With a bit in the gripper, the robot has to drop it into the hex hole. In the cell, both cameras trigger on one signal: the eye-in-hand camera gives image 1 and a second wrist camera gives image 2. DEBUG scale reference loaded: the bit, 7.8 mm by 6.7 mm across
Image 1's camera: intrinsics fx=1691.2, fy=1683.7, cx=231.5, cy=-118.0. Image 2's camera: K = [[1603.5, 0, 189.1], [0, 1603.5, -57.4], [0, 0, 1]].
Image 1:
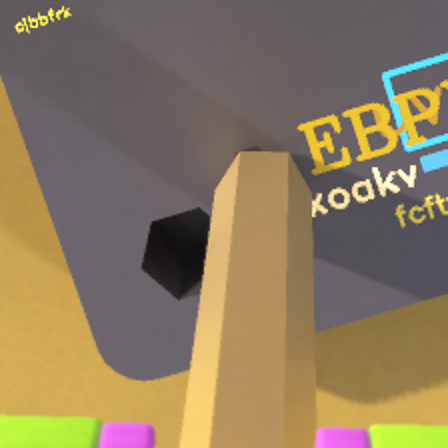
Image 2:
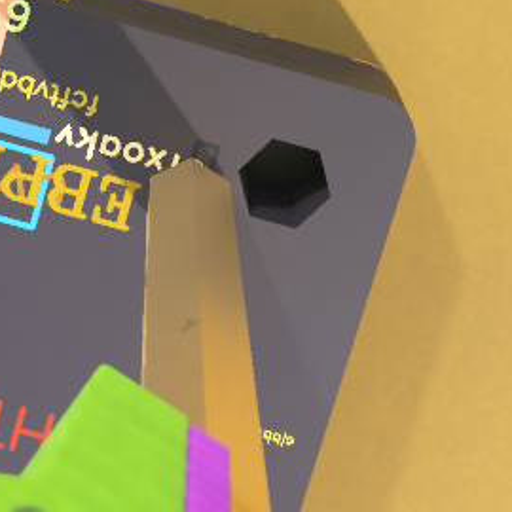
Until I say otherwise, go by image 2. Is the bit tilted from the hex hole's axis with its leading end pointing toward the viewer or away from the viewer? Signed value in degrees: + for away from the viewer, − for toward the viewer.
0

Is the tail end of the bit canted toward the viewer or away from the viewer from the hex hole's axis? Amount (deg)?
0 degrees

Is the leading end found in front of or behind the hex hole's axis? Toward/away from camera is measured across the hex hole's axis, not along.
behind

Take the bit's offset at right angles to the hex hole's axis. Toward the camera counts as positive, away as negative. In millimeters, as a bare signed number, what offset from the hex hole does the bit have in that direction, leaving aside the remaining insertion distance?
-0.9

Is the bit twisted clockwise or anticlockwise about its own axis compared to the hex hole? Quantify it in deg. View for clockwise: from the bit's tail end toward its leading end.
clockwise, 19 degrees

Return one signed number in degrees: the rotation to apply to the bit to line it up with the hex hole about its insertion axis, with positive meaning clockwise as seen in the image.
-19
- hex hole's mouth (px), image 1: (188, 254)
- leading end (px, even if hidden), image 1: (263, 189)
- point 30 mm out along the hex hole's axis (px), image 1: (171, 430)
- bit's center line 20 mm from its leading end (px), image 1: (257, 290)
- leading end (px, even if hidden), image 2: (188, 199)
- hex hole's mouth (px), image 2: (284, 183)
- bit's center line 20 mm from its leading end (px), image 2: (191, 289)
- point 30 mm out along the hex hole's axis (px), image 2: (305, 323)
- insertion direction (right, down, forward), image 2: [0.01, -0.16, 0.99]
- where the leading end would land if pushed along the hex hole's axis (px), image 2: (188, 198)
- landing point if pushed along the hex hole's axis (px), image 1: (263, 188)
